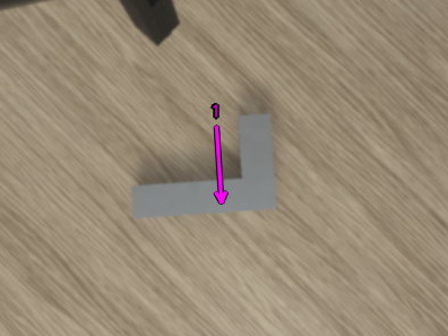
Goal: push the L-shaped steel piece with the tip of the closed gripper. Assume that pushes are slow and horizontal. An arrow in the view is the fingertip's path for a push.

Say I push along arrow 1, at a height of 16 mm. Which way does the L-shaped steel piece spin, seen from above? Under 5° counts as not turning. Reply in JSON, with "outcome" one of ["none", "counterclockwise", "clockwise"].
{"outcome": "none"}
